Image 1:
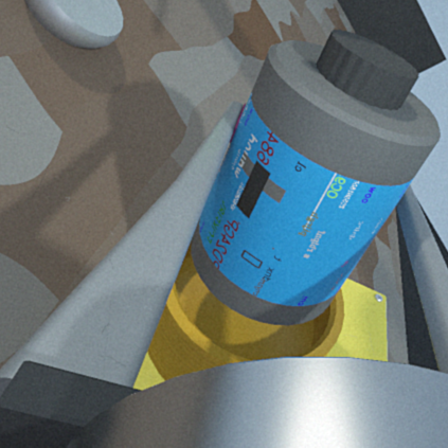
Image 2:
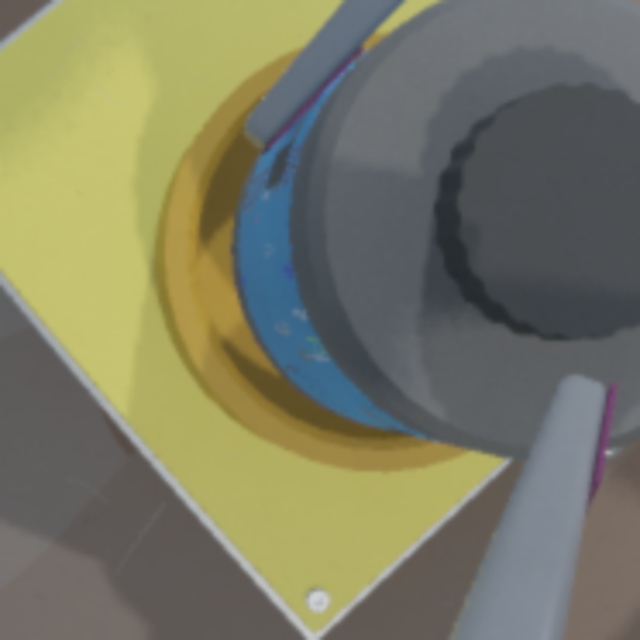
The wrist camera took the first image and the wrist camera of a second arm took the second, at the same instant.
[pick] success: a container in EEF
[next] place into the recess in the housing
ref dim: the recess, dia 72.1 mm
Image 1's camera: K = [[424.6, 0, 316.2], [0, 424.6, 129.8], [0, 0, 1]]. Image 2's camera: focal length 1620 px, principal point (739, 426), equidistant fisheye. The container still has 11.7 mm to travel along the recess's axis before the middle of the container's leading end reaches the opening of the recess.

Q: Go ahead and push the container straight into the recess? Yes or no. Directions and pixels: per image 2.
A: Yes. It's lined up and straight, so slide it straight in.
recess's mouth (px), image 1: (258, 277)
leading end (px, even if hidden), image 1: (265, 259)
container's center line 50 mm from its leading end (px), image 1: (313, 169)
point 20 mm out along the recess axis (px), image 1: (275, 246)
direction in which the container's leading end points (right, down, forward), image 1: [-0.41, 0.81, 0.41]
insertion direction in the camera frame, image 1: [-0.42, 0.81, 0.42]
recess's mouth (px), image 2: (385, 250)
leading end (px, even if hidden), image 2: (405, 250)
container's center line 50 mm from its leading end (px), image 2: (477, 234)
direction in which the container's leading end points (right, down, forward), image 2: [-0.42, -0.05, 0.91]
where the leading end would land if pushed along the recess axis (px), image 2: (391, 253)
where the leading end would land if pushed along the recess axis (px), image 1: (255, 277)
